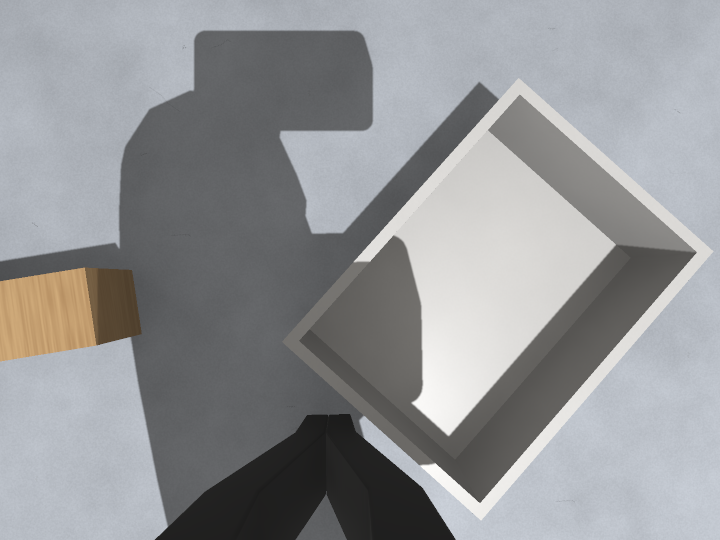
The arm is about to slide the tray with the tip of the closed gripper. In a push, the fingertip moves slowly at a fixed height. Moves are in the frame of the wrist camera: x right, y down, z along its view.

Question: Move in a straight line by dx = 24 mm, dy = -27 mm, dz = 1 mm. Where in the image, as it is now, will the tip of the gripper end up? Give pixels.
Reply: (392, 371)

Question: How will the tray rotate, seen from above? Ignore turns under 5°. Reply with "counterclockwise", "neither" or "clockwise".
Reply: neither

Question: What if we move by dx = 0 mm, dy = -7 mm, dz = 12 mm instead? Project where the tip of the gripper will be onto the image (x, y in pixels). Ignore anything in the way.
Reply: (331, 413)
